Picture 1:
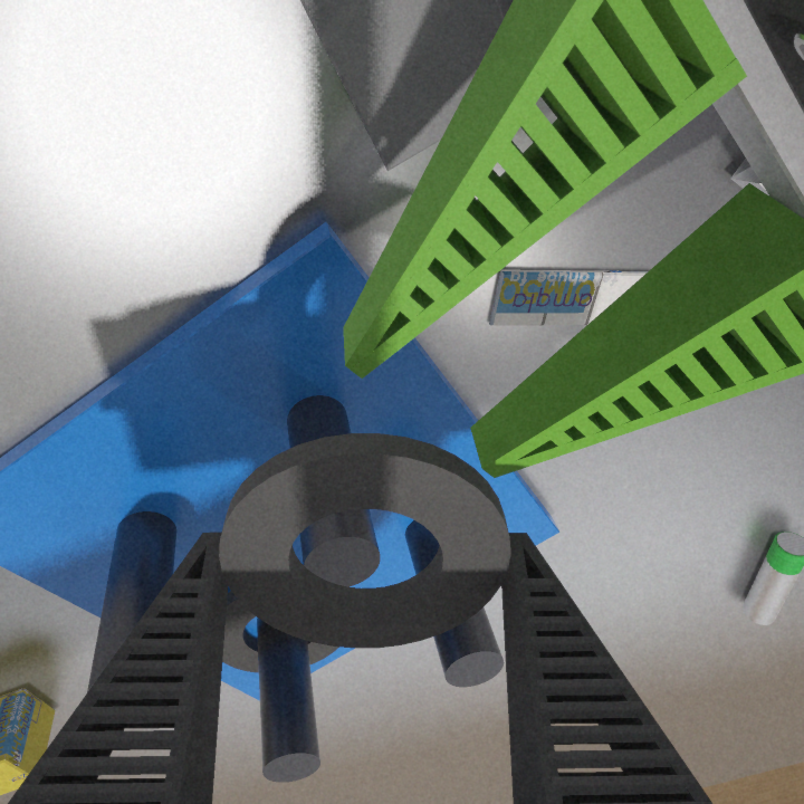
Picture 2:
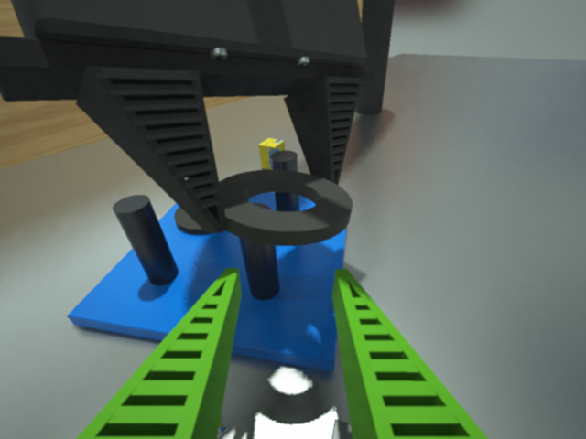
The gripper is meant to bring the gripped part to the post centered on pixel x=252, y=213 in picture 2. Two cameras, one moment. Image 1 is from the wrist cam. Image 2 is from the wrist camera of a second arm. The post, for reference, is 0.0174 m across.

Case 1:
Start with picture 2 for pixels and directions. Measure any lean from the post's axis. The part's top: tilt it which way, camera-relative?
Toward the camera.
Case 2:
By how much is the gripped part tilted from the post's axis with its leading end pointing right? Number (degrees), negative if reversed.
-8.3
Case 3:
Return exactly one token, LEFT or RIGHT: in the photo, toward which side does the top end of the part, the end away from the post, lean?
RIGHT
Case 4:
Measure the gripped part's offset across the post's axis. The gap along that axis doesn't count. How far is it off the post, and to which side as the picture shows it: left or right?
12 mm to the right
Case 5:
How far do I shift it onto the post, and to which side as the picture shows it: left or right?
12 mm to the left
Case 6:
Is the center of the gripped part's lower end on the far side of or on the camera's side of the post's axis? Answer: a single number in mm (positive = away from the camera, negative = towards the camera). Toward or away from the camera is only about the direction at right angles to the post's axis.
-22
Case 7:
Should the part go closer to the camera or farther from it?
Farther
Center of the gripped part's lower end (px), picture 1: (366, 540)
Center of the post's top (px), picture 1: (342, 563)
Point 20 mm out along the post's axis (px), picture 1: (356, 641)
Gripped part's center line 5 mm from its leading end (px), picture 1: (366, 562)
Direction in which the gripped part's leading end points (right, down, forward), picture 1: [-0.03, -0.59, 0.81]
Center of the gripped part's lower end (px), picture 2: (281, 207)
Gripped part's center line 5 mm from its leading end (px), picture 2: (282, 195)
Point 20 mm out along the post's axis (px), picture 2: (246, 174)
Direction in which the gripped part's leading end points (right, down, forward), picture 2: [-0.08, 0.87, 0.49]
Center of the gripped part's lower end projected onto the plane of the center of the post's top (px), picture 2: (284, 238)
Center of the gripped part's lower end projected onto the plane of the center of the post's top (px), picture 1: (353, 482)
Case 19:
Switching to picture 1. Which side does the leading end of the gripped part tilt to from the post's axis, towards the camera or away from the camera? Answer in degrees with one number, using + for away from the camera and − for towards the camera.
1.6
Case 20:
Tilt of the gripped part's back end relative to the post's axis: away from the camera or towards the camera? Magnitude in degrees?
Towards, 1.6°
